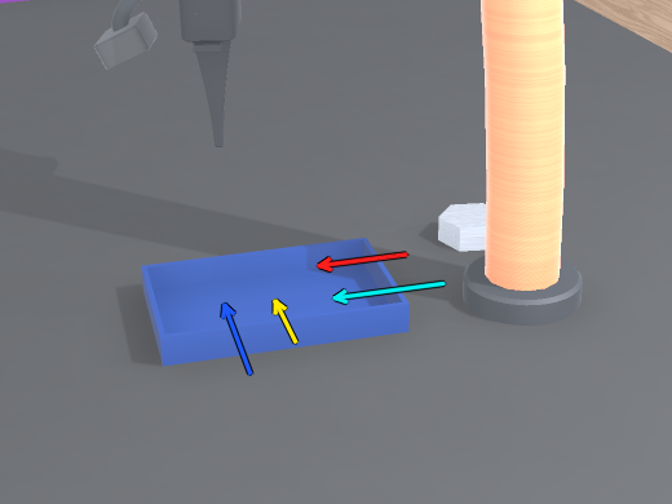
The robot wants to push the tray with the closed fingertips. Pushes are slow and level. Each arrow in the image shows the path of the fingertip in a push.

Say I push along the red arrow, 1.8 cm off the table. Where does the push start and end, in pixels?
From (405, 254) to (319, 265)

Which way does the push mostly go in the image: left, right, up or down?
left

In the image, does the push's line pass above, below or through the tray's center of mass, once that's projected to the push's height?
Above it

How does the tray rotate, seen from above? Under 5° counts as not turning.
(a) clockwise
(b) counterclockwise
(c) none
b
